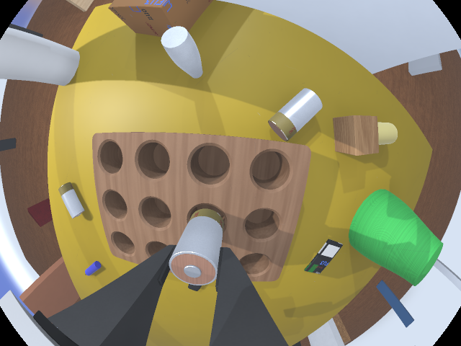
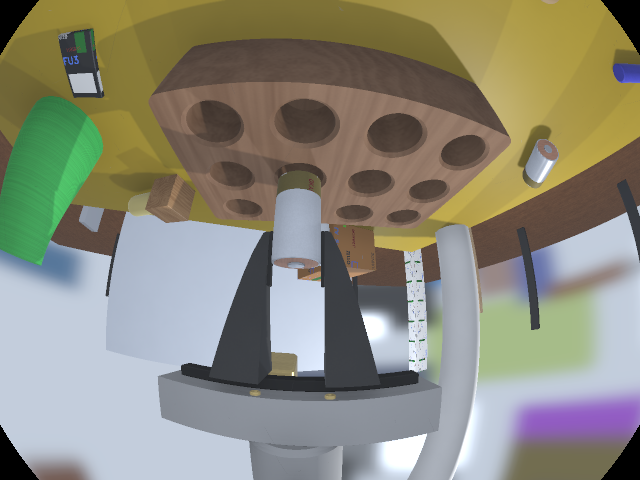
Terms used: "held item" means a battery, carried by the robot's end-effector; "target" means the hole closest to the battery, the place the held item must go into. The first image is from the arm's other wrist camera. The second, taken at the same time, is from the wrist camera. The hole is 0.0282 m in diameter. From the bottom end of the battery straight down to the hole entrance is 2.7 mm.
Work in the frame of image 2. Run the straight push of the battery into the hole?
Yes. It's lined up and straight, so guide it straight in.
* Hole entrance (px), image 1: [206, 221]
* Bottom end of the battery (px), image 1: [206, 223]
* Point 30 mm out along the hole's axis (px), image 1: [199, 245]
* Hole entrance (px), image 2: [300, 179]
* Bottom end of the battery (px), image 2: [299, 182]
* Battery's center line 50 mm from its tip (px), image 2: [296, 264]
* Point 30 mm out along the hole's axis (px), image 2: [298, 224]
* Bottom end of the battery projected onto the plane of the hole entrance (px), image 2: [299, 179]
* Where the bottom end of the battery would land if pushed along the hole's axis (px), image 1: [207, 221]
